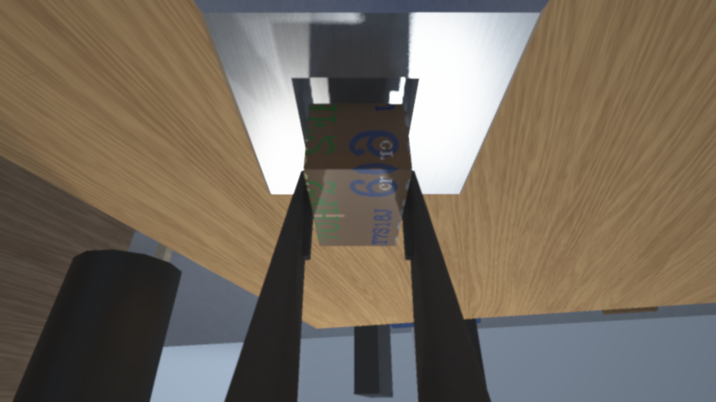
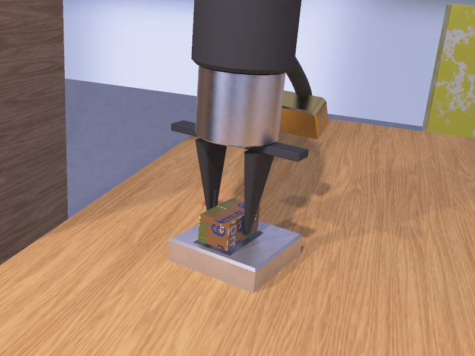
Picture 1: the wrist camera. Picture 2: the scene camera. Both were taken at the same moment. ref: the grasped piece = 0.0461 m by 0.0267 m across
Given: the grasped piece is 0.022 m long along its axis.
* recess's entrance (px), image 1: [355, 143]
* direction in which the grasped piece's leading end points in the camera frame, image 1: [0.00, -0.85, 0.52]
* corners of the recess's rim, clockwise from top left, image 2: [193, 242], [229, 221], [264, 232], [229, 255]
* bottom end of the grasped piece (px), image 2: [228, 236]
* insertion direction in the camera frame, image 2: [-0.08, 0.94, 0.33]
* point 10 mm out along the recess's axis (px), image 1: [355, 168]

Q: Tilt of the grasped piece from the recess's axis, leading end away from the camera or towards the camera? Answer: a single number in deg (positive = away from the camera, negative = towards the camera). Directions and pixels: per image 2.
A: 0
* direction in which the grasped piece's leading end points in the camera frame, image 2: [-0.08, 0.94, 0.33]
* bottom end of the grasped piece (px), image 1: [357, 154]
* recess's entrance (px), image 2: [229, 237]
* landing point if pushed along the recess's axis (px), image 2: [228, 238]

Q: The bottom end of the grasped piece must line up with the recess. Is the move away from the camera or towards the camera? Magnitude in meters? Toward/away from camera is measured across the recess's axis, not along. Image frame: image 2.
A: 0.0029 m away
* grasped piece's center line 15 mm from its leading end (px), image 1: [357, 193]
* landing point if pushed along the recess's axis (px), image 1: [357, 149]
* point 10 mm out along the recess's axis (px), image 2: [230, 225]
